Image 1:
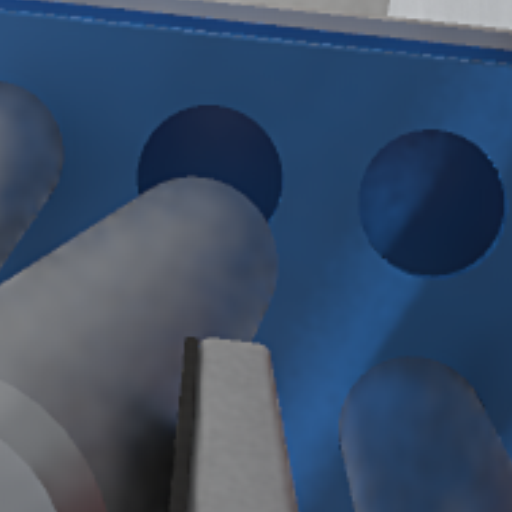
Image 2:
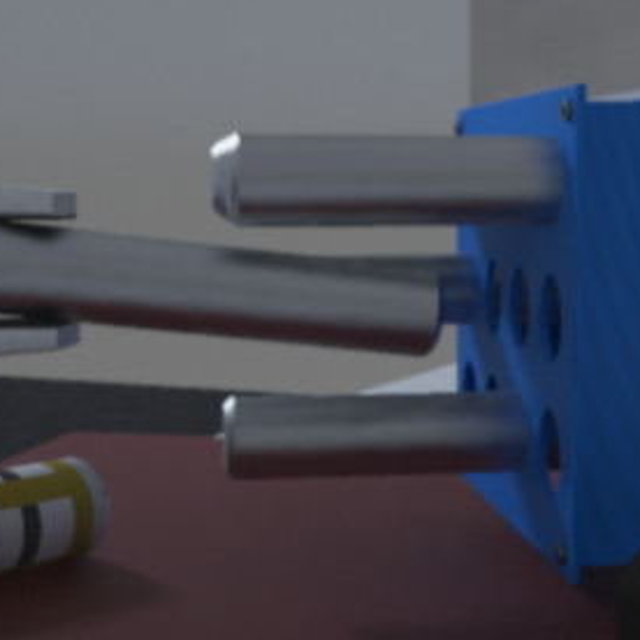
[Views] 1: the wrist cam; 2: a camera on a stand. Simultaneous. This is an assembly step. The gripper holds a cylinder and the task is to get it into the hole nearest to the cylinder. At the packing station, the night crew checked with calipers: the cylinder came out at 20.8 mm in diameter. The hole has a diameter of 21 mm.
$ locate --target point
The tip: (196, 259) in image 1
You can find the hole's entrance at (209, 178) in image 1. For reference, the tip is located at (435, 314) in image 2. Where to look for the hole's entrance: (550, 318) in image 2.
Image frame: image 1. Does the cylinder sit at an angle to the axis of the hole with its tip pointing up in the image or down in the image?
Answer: Down
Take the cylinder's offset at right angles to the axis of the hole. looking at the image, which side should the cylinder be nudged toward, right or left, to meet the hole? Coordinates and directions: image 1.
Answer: right
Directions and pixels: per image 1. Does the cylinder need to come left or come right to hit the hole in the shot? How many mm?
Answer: Right, 1.3 mm
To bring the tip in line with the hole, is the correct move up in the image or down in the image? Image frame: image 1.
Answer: Up
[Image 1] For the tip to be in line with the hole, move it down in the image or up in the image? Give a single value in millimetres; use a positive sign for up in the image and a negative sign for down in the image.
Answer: 5.6
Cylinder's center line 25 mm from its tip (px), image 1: (165, 295)
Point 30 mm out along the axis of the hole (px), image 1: (206, 220)
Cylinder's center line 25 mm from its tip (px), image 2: (330, 303)
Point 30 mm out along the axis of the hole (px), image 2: (423, 319)
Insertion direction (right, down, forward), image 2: [0.99, -0.02, 0.17]
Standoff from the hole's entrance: 26.2 mm
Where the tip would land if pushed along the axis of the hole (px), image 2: (544, 313)
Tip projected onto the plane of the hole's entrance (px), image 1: (200, 218)
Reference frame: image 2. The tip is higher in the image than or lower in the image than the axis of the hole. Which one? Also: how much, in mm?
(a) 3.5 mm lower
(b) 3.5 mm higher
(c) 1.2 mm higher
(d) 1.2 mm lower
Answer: c
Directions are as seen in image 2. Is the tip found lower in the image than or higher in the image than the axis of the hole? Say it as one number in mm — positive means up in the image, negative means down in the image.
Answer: 1.2
